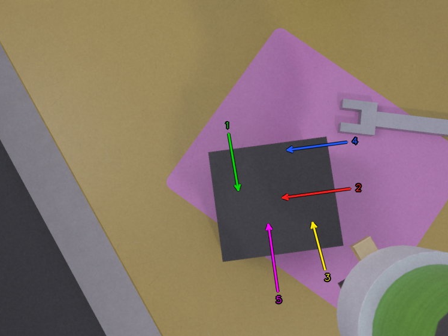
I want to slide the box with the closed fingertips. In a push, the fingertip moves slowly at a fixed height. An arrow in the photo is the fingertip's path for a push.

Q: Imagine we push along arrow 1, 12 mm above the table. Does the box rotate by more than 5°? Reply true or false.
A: true
